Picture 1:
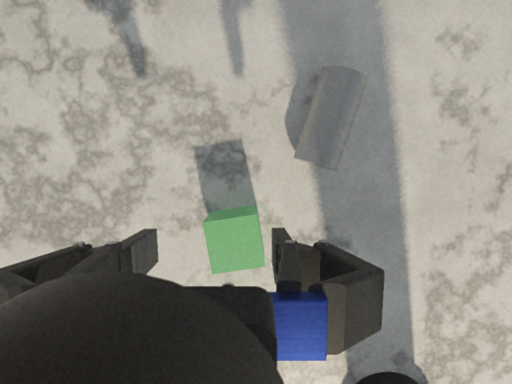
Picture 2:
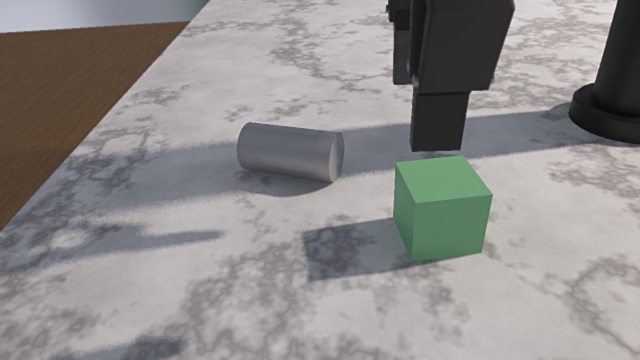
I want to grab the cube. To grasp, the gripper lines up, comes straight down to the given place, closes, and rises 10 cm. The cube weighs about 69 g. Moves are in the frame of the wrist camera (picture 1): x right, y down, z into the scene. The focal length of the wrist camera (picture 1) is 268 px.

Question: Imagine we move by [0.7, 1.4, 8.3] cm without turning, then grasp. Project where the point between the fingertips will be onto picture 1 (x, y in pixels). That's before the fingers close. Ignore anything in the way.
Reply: [236, 242]

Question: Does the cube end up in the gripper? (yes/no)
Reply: yes
